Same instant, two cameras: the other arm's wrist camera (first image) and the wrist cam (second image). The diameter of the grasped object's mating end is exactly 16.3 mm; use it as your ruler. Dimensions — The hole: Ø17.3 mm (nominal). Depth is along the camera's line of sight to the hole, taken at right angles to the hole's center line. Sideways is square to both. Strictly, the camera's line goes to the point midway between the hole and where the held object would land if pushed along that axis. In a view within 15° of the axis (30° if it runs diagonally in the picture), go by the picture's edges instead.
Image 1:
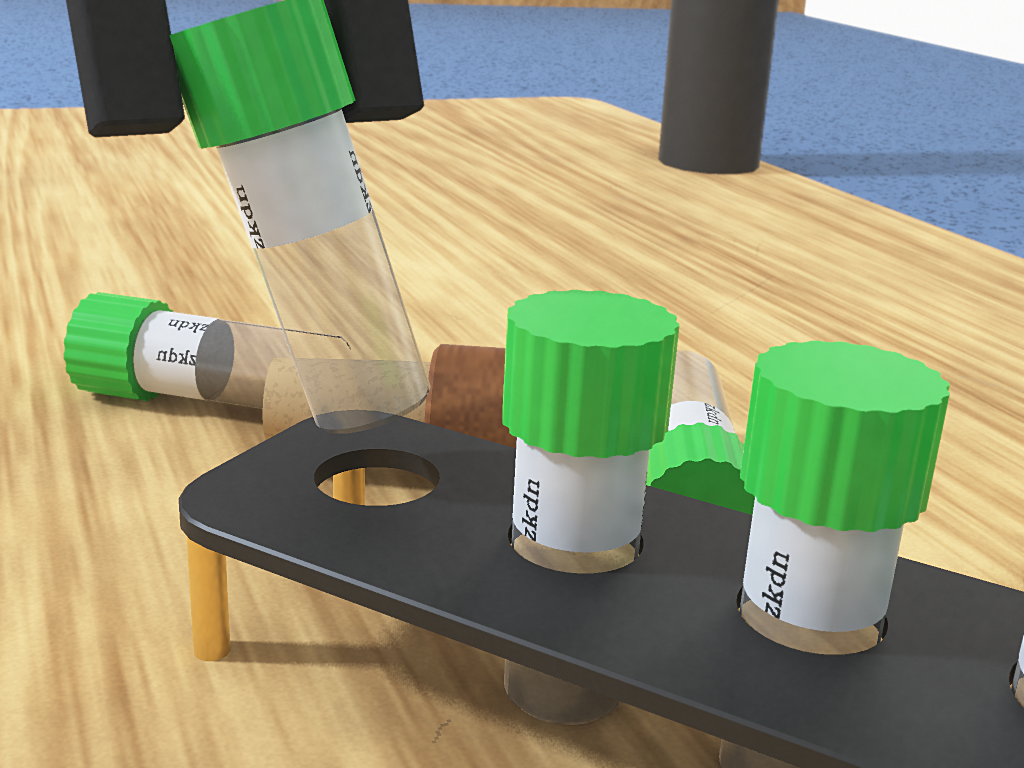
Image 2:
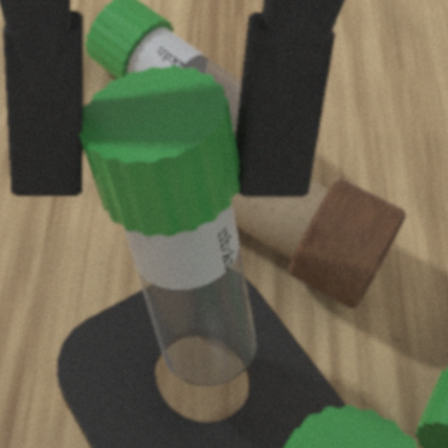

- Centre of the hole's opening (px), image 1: [377, 475]
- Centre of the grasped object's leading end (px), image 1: [375, 409]
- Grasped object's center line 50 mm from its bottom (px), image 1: [250, 42]
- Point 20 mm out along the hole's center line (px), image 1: [378, 340]
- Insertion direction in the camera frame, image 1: [-0.05, 0.92, 0.38]
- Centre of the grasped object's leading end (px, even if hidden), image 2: [209, 348]
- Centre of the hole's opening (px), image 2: [203, 374]
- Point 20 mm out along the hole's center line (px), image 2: [217, 327]
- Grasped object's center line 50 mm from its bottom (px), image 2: [156, 130]
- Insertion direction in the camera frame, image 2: [-0.02, 0.61, 0.79]
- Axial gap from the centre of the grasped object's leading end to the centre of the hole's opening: 9.7 mm
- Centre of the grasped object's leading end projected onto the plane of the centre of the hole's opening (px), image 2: [203, 369]
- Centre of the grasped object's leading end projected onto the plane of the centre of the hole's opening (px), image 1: [374, 473]

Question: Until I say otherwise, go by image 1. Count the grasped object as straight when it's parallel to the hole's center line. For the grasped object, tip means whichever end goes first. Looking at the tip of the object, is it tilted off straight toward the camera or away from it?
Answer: Toward

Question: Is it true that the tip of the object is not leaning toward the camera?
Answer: No

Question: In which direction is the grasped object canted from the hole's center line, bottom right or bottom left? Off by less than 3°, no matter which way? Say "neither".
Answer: Right

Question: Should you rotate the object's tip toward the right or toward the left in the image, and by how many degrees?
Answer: Toward the left, 18.1°

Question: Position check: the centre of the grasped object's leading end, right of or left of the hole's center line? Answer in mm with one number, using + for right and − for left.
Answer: -0.3

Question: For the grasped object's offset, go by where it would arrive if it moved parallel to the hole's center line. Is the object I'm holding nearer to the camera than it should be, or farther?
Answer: It's farther than it should be.

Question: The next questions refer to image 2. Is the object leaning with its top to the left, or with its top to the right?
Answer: Top to the left

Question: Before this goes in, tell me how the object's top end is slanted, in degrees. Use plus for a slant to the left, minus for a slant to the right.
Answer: +17.6°
